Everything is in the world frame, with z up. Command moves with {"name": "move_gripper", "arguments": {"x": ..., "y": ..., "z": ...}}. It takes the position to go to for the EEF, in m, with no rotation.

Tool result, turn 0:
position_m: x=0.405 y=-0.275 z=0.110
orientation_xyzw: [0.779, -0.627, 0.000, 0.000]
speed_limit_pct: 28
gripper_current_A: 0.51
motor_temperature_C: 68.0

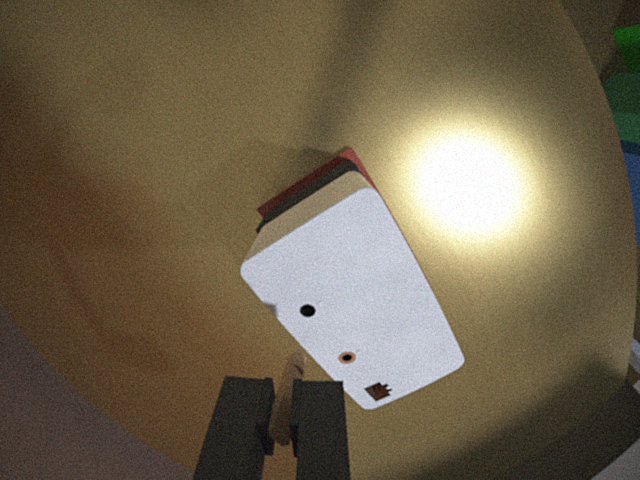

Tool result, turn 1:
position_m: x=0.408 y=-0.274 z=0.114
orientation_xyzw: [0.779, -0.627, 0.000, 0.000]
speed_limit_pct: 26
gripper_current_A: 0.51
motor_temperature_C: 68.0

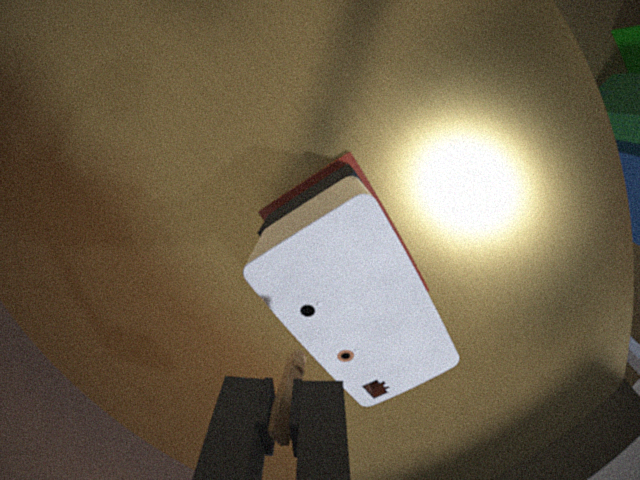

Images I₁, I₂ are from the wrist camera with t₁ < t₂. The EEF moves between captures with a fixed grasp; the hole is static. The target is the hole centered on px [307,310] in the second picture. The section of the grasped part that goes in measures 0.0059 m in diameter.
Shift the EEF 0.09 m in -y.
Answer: {"name": "move_gripper", "arguments": {"x": 0.408, "y": -0.364, "z": 0.114}}

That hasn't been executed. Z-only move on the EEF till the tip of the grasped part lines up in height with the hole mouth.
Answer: {"name": "move_gripper", "arguments": {"x": 0.408, "y": -0.274, "z": 0.100}}
